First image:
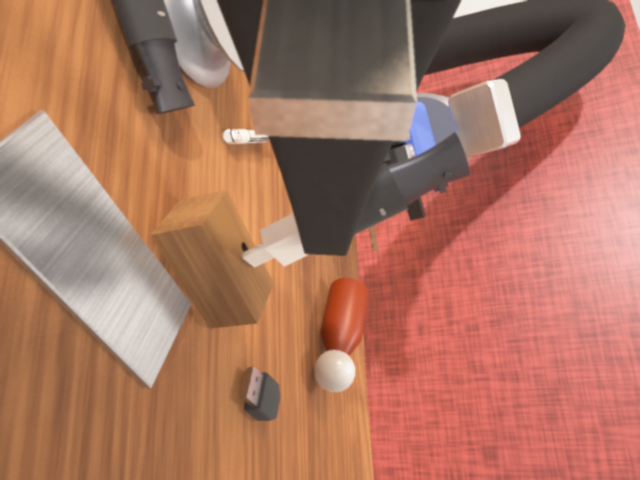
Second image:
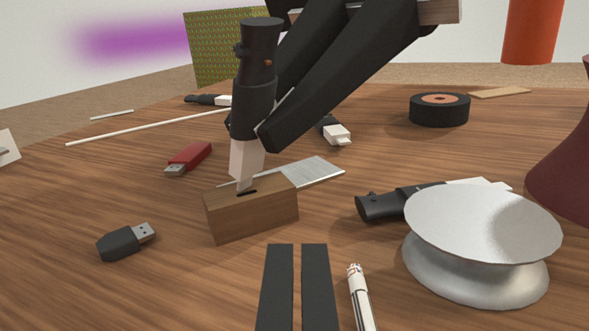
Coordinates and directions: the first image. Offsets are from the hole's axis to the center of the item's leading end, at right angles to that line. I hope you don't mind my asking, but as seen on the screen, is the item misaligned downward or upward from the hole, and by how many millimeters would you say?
Downward, 2.2 mm
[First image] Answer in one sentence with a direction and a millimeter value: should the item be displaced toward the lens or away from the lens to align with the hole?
It should be displaced 3.4 mm away from the lens.
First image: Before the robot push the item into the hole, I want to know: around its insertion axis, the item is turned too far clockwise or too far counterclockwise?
Too far counterclockwise
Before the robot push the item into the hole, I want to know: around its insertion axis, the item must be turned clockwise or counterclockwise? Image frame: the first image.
Clockwise
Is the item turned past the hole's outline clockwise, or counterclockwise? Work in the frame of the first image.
counterclockwise
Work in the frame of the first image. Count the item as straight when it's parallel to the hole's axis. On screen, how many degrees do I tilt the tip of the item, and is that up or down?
16°, up
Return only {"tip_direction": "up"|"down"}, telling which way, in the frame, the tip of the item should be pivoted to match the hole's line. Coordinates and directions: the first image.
{"tip_direction": "up"}
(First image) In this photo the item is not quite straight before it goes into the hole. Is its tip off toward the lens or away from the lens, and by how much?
Toward the lens, 9°
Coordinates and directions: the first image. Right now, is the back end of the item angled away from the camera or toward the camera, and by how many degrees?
Away from the camera, 9 degrees
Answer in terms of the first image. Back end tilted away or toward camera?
away
